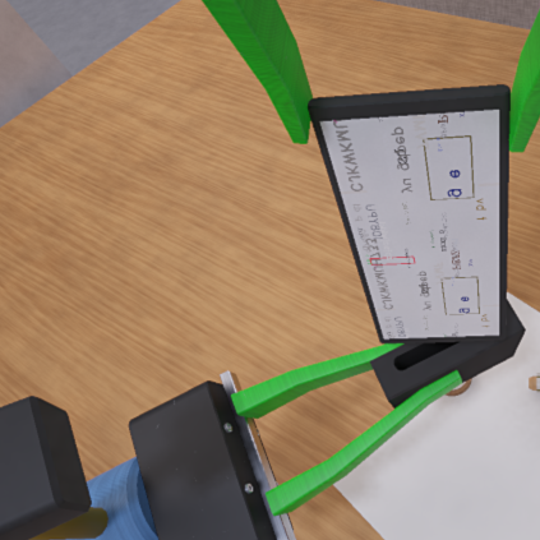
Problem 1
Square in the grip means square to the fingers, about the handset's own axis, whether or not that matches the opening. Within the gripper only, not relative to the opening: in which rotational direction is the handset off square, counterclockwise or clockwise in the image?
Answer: Clockwise
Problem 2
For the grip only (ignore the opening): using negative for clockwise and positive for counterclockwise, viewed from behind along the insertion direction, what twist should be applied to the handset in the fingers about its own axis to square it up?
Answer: 2°
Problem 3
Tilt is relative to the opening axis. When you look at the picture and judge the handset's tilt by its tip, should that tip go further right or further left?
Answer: The tip should go further left.
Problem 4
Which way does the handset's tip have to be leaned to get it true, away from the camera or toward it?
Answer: Away
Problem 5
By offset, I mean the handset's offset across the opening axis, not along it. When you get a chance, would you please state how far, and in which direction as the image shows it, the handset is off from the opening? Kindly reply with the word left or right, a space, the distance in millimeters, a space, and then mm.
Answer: left 4.6 mm
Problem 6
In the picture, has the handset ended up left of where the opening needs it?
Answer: Yes
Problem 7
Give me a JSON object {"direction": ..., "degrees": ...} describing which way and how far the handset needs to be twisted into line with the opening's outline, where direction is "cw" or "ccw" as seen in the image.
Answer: {"direction": "ccw", "degrees": 28}
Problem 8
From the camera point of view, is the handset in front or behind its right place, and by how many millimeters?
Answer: In front, 2.1 mm
